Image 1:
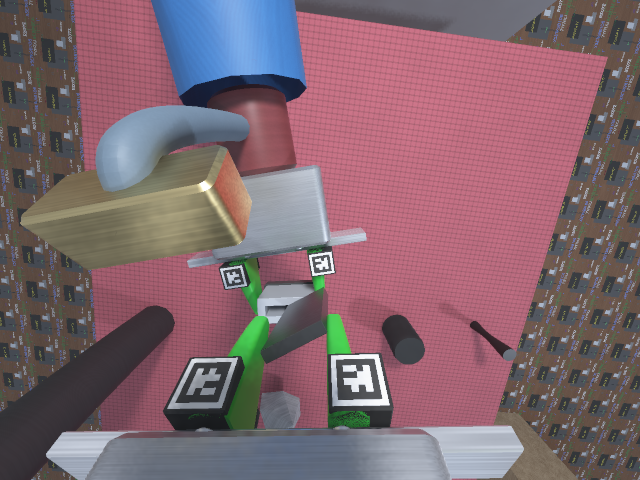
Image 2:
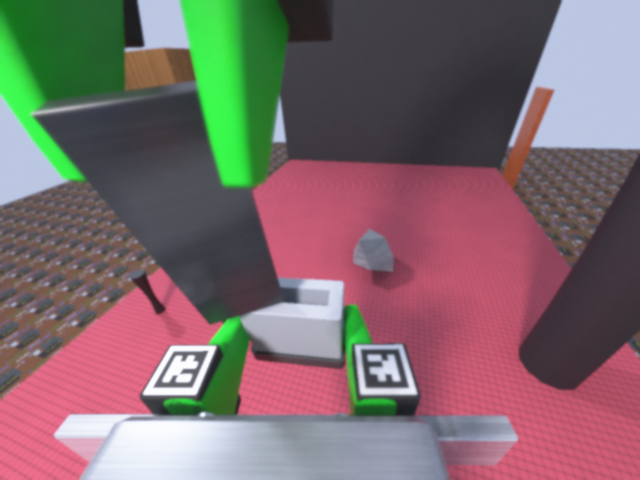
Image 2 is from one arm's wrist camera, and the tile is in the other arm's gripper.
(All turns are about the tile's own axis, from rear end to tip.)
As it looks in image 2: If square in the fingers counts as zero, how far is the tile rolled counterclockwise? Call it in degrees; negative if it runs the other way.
25
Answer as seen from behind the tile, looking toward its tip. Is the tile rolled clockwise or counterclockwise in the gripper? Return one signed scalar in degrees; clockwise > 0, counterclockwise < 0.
-25
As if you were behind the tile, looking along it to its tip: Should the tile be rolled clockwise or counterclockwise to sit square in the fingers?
clockwise
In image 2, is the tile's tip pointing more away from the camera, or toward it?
away
